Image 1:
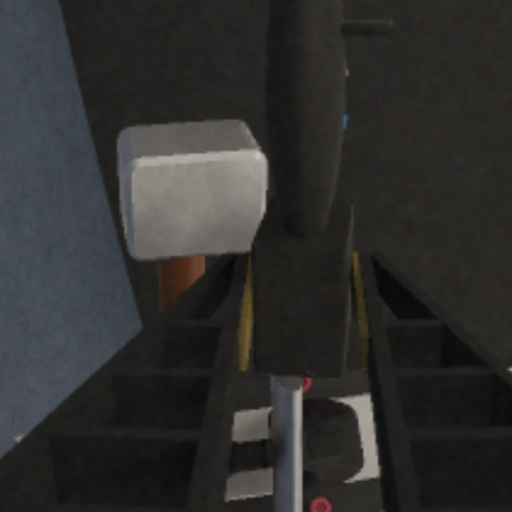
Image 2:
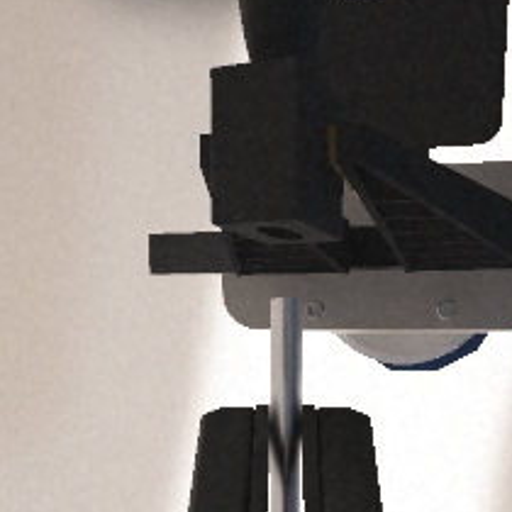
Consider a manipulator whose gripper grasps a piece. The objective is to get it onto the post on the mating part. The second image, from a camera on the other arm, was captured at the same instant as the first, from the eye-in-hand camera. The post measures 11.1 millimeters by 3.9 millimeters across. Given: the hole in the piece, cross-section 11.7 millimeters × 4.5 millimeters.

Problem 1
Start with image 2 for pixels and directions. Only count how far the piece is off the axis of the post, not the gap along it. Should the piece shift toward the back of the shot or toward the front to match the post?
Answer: Toward the front
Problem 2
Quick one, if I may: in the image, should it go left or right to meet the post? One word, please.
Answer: right
